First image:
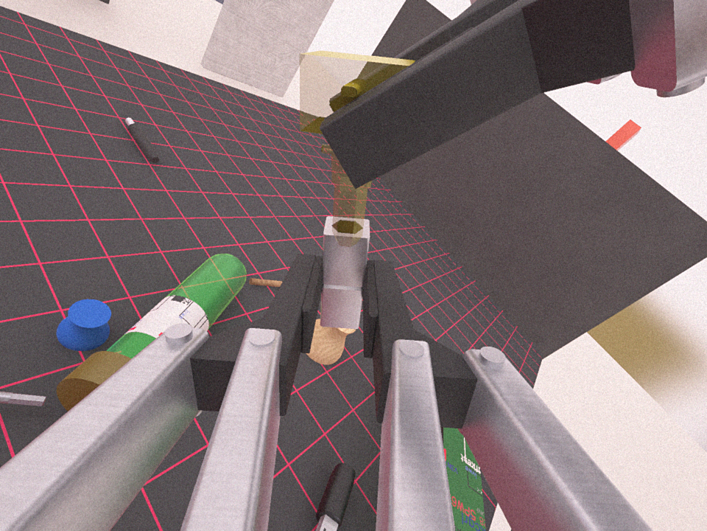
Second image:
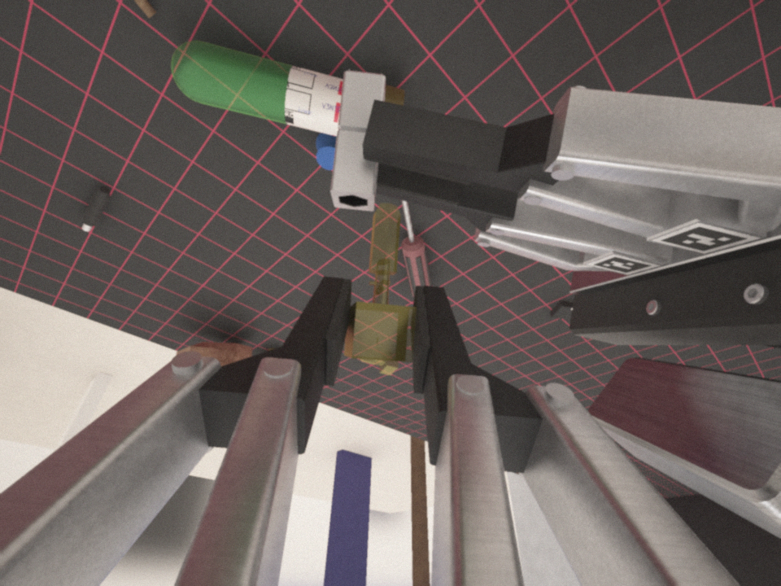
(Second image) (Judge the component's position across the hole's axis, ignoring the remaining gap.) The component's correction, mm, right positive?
-10 mm
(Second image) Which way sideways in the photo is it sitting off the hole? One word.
right
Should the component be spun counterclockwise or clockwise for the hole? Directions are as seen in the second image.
Counterclockwise
